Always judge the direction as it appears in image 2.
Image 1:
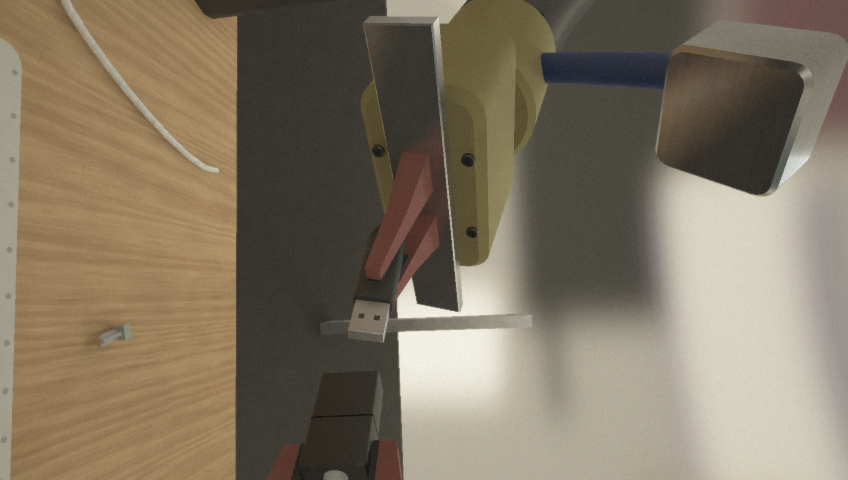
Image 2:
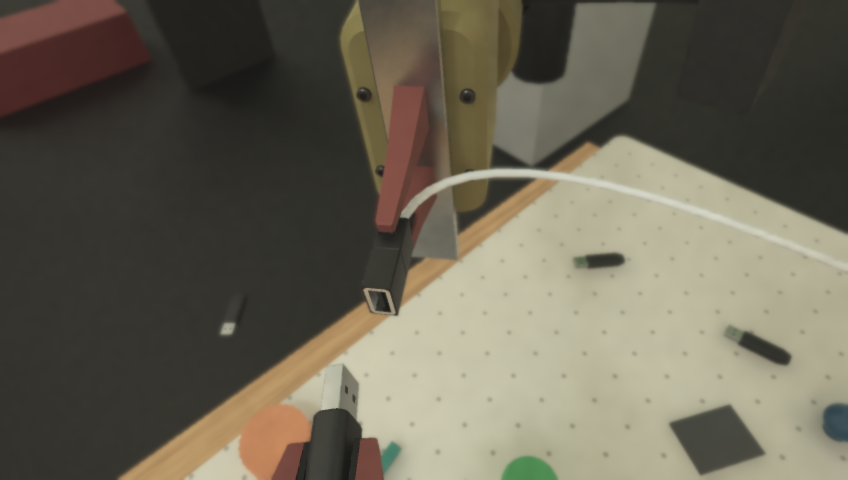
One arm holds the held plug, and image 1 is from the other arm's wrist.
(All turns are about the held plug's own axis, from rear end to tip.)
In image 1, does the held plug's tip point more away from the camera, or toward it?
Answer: toward
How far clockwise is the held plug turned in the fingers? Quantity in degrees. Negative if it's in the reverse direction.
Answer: -10
